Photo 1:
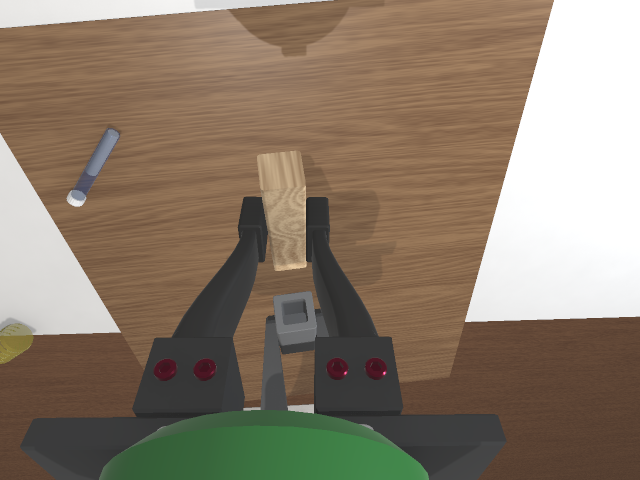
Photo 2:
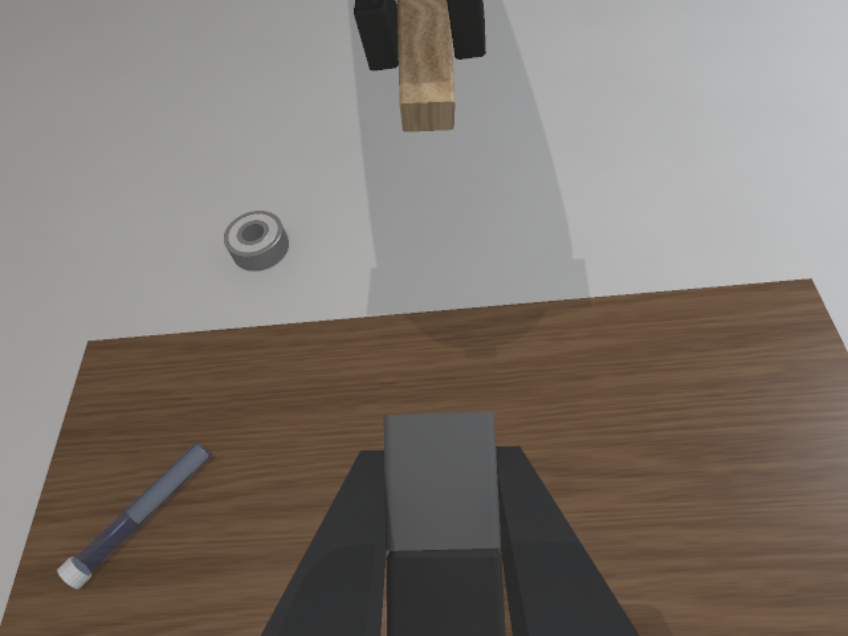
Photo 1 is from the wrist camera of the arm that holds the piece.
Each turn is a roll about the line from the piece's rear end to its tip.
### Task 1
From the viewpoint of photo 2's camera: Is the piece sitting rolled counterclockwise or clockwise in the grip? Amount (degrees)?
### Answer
8° clockwise
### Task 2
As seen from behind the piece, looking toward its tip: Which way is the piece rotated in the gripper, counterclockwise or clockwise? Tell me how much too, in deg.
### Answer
8° counterclockwise
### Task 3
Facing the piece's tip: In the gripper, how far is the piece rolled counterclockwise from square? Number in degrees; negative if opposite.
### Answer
-8
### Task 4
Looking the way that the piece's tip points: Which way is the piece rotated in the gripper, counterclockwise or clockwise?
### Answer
Counterclockwise
